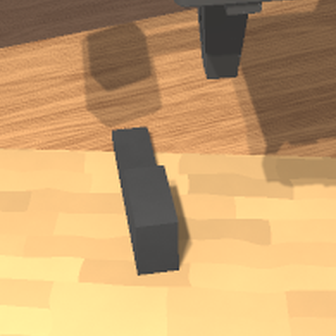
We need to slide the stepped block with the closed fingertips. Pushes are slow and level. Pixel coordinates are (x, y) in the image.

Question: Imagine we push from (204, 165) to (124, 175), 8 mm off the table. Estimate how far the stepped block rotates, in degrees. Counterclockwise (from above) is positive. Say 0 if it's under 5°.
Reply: 26
